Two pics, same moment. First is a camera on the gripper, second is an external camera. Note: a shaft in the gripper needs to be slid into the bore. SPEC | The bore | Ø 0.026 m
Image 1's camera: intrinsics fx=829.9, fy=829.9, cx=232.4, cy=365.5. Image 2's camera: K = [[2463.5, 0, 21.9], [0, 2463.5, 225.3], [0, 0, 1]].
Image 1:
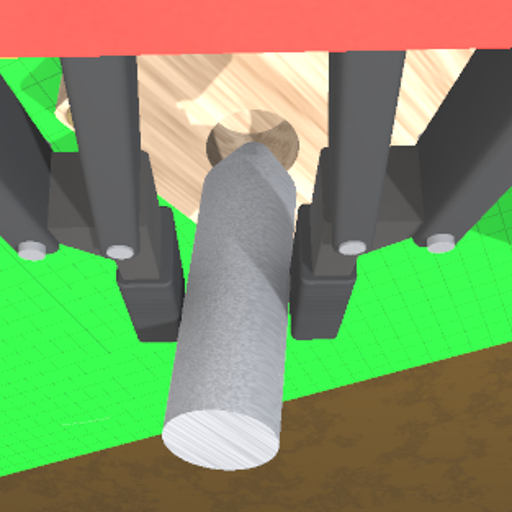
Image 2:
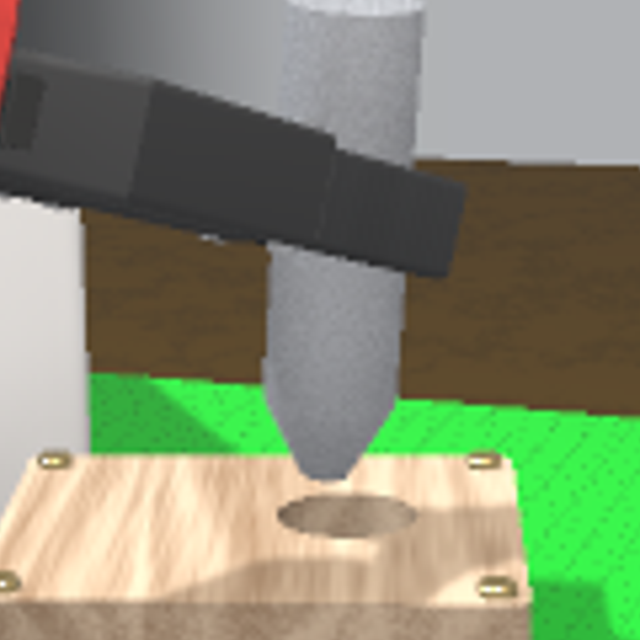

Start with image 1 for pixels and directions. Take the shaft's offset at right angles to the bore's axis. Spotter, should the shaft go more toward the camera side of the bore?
No
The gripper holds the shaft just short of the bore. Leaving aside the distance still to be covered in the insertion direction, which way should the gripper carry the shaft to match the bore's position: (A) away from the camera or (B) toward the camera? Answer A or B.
A
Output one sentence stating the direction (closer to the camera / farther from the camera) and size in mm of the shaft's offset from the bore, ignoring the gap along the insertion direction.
The shaft is 6 mm closer to the camera.
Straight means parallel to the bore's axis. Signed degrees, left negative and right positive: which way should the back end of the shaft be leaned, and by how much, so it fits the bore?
+6°
